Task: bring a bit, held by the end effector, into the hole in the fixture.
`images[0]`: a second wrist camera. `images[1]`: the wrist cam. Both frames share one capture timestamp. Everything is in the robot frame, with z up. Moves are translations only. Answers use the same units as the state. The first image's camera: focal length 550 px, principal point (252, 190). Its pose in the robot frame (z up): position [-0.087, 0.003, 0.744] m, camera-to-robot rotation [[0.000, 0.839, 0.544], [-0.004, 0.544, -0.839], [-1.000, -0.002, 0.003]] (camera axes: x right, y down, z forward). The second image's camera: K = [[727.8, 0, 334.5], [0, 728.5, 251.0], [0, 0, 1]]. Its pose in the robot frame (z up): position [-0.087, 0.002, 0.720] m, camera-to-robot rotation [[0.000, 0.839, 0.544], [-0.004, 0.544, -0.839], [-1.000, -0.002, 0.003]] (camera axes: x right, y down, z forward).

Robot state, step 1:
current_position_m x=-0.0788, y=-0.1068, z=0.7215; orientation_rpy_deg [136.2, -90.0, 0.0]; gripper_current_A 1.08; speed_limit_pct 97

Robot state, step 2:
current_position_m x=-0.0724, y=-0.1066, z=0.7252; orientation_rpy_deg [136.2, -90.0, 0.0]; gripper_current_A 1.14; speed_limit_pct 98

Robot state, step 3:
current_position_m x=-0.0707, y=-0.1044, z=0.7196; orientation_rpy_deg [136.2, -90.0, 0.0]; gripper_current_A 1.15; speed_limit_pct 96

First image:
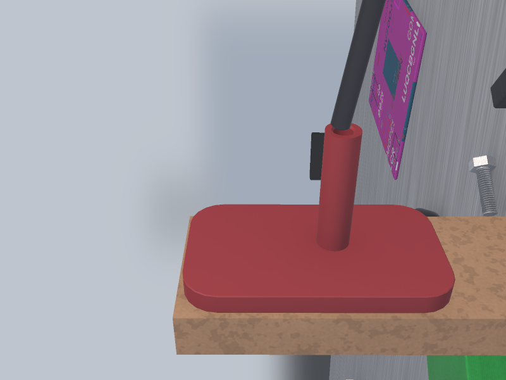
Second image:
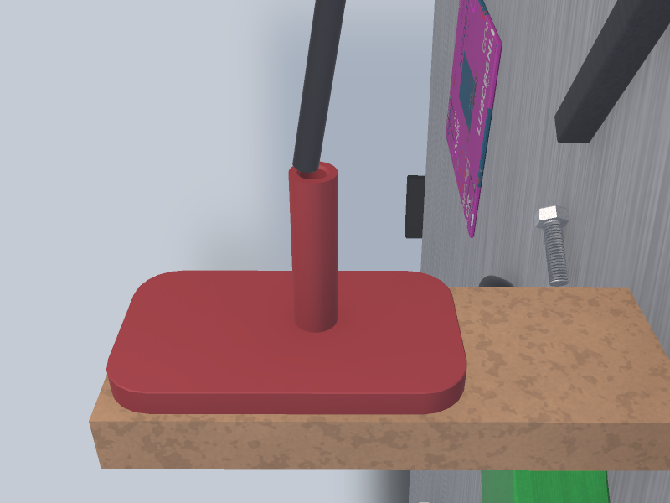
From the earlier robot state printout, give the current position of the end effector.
x=-0.0707, y=-0.1044, z=0.7196
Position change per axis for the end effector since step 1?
x=0.0081, y=0.0024, z=-0.0019
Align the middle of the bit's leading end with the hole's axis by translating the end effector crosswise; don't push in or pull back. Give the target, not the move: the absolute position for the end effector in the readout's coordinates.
x=-0.0707, y=-0.1061, z=0.7184
